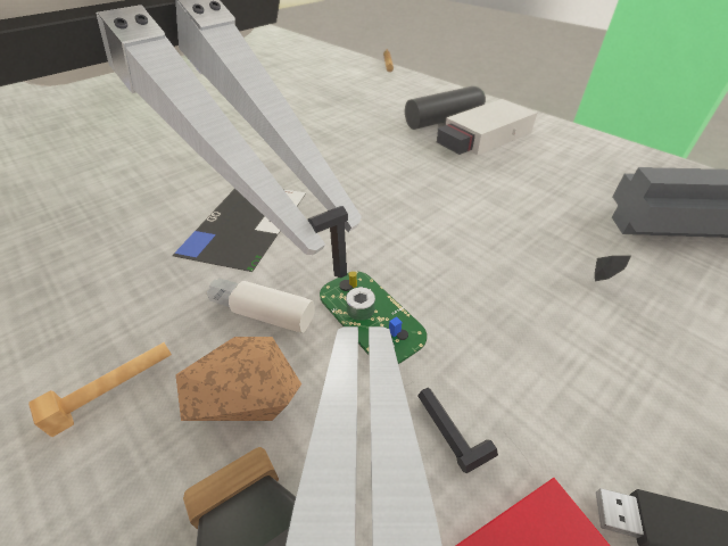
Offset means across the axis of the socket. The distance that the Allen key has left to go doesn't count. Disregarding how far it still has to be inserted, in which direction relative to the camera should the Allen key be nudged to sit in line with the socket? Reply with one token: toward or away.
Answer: away
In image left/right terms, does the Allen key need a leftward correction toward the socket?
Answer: No
